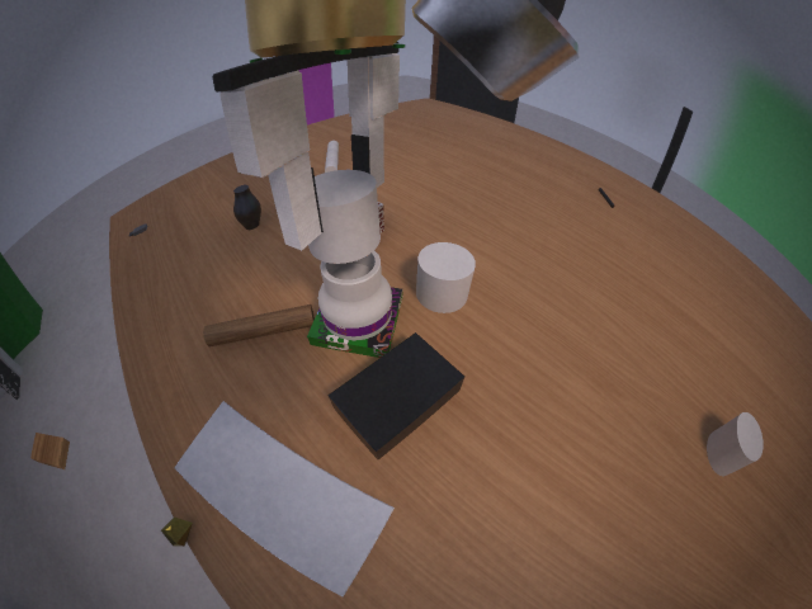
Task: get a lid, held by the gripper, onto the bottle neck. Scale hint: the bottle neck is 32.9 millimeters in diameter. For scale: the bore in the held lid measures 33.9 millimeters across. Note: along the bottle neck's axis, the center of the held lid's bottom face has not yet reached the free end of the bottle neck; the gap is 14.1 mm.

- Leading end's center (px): (344, 240)
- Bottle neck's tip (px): (350, 262)
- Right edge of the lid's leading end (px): (380, 234)
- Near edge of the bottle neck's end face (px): (353, 282)
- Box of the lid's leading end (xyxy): [309, 220, 380, 264]
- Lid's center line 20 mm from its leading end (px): (339, 206)
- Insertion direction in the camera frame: [-0.03, 0.65, 0.76]
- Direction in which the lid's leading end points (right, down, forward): [0.01, 0.66, 0.75]
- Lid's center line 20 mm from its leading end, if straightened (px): (340, 207)
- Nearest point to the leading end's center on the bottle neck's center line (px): (347, 241)
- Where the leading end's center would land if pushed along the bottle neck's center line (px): (347, 261)
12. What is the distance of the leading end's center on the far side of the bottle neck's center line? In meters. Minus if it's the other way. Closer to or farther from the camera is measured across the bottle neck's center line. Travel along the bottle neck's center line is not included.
0.0013
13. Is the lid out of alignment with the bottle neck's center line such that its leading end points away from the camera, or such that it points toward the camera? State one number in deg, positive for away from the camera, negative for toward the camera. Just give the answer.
-1.3
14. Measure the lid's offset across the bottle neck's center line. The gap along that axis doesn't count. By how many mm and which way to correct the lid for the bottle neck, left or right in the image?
1.5 mm right
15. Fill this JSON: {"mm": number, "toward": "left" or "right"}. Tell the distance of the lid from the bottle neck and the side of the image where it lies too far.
{"mm": 1.5, "toward": "left"}
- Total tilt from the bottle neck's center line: 2.4°
